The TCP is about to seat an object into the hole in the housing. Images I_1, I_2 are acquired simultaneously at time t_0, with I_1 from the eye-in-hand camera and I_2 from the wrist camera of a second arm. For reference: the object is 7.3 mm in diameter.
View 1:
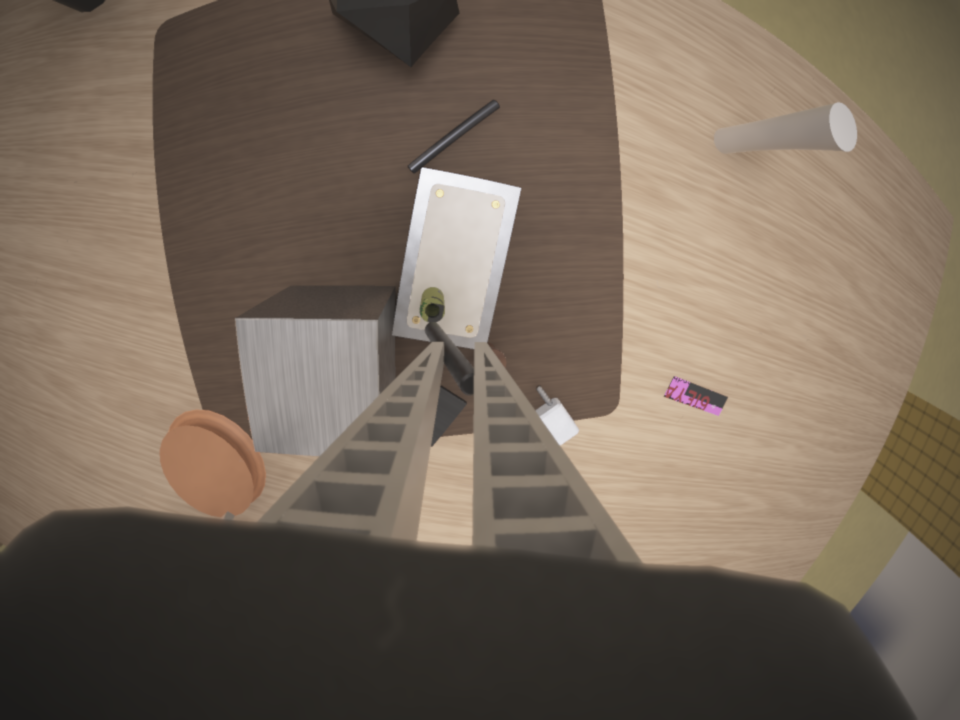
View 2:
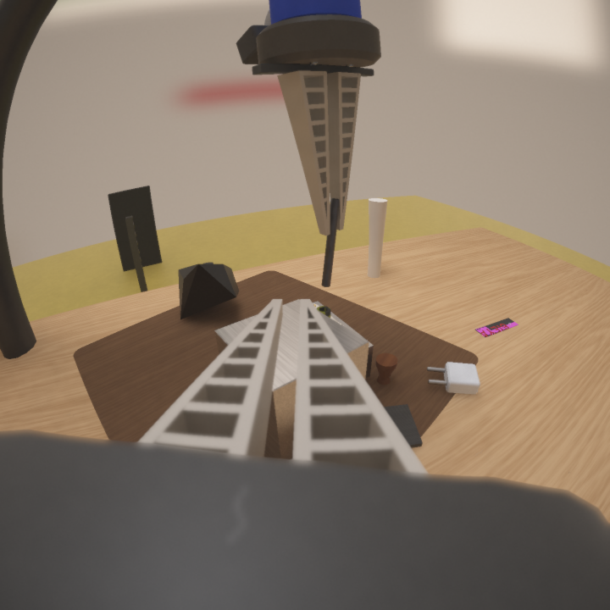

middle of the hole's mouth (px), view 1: (432, 310)
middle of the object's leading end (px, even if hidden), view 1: (432, 329)
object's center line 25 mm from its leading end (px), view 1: (442, 343)
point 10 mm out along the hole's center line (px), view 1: (432, 315)
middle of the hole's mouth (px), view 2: (323, 309)
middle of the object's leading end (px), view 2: (325, 286)
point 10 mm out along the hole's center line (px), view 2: (323, 299)
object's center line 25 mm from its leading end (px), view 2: (329, 256)
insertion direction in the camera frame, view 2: [0.02, 0.88, 0.48]
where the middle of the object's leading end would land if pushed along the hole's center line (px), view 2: (325, 310)
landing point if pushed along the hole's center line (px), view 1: (432, 316)
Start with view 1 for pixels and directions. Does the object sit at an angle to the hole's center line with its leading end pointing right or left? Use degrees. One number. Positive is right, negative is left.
-10
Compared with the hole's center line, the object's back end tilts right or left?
right
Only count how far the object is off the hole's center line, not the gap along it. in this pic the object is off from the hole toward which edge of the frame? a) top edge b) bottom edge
b
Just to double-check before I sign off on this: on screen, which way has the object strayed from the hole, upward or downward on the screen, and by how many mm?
Downward, 3 mm
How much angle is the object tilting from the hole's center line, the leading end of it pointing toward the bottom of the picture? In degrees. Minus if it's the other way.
2
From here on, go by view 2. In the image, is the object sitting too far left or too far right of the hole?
Right
